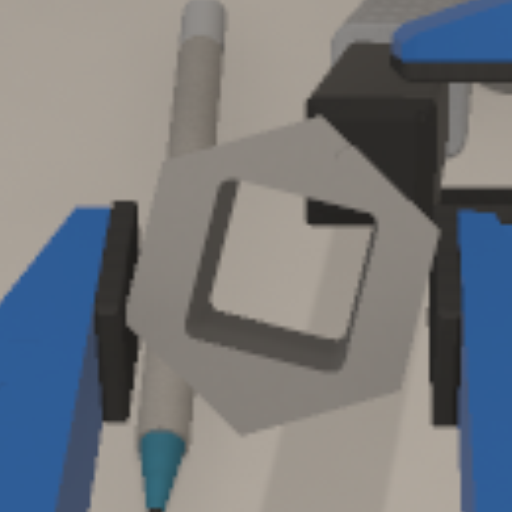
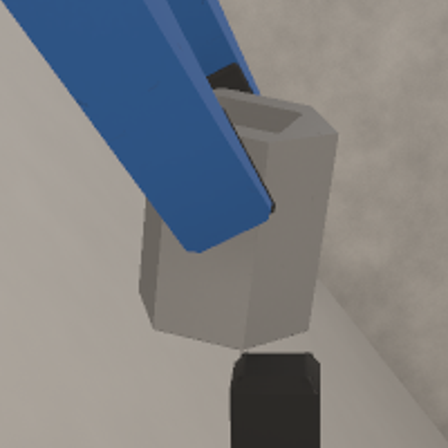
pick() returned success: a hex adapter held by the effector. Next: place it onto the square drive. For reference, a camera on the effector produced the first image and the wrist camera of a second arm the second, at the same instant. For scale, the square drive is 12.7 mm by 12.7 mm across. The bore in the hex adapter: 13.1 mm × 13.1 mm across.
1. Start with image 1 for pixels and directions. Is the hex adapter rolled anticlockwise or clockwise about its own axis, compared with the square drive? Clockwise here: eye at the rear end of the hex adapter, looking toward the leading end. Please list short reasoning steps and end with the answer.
Across its leading end, its midline runs from x=175, y=227 to x=410, y=286
Matched to the square drive, that would run from x=171, y=255 to x=414, y=258
So it's rolled about 13° clockwise
So: Clockwise
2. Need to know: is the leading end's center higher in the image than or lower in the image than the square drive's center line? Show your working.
Leading end at x=292, y=257, square drive at x=369, y=165
Gap along the axis ≈ 5.5 mm
Pushed straight on, it lands at x=298, y=246
Its miss has a component of 81.6 px toward the bottom of the picture
Scale that way ≈ 10.3 px/mm
Offset = 81.6 / 10.3 = 7.9 mm
So: Lower
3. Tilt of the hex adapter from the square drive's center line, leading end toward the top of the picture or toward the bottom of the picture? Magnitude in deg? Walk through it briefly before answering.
Leading end at x=292, y=257
20 mm back along its center line: x=285, y=269
If it were straight, that would be at x=269, y=303
The difference has a component of 33.6 px toward the top of the picture
At about 11.69 px/mm, that's 33.6 / 11.69 = 2.9 mm
Its rear end leans asin(2.9 / 20) = 8° that way, so its leading end points toward the bottom of the picture
So: 8° down
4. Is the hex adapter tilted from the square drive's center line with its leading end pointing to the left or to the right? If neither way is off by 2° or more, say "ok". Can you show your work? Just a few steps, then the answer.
Leading end at x=292, y=257
20 mm back along its center line: x=285, y=269
If it were straight, that would be at x=269, y=303
The difference has a component of 15.3 px to the right
At about 11.86 px/mm, that's 15.3 / 11.86 = 1.3 mm
Its rear end leans asin(1.3 / 20) = 4° that way, so its leading end points to the left
So: Left
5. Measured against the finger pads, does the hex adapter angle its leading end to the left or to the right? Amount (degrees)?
0°
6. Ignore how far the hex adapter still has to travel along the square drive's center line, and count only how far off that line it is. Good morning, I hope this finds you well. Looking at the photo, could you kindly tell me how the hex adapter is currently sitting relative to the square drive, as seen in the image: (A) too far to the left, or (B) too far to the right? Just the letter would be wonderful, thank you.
A
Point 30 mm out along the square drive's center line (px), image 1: x=346, y=220
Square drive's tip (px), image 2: x=275, y=364
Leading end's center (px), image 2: x=222, y=311
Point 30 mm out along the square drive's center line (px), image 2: x=272, y=154
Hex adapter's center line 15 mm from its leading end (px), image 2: x=233, y=214
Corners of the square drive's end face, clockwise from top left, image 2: x=241, y=350, x=312, y=350, x=312, y=378, x=236, y=378
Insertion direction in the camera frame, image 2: [0.00, 0.91, 0.41]
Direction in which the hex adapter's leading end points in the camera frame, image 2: [-0.14, 0.87, 0.46]
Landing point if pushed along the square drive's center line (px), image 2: x=223, y=347
